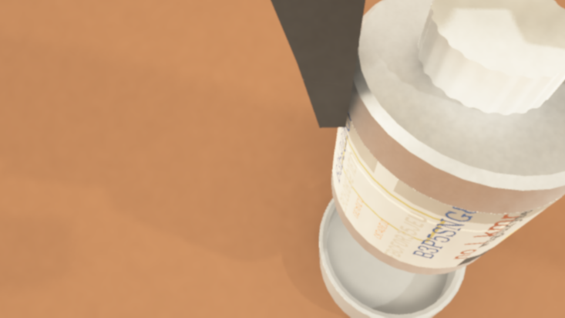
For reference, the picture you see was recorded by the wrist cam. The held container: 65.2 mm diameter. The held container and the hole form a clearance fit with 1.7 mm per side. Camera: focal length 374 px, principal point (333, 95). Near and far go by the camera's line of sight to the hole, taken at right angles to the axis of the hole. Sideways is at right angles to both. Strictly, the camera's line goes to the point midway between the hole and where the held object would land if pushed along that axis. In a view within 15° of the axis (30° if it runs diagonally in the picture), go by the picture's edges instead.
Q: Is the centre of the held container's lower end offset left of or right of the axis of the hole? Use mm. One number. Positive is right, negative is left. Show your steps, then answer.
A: Leading end at (414, 185), hole at (392, 238)
Gap along the axis ≈ 61.5 mm
Pushed straight in, it lands at (391, 238)
Its miss has a component of 0.4 px left
Scale that way ≈ 2.01 px/mm
Offset = 0.4 / 2.01 = 0.2 mm
=> -0.2

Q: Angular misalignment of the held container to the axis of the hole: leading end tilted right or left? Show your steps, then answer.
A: Leading end at (414, 185)
50 mm back along its center line: (455, 111)
If it were straight, that would be at (446, 108)
The difference has a component of 9.5 px right
At about 3.63 px/mm, that's 9.5 / 3.63 = 2.6 mm
Its tail end leans asin(2.6 / 50) = 3° that way, so its leading end points left
=> Left

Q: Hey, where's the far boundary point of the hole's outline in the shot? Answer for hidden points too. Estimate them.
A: (414, 184)

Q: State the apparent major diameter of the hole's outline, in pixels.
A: 141 px

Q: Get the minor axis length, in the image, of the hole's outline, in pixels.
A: 126 px

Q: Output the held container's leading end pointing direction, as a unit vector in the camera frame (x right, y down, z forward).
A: [-0.07, 0.61, 0.79]
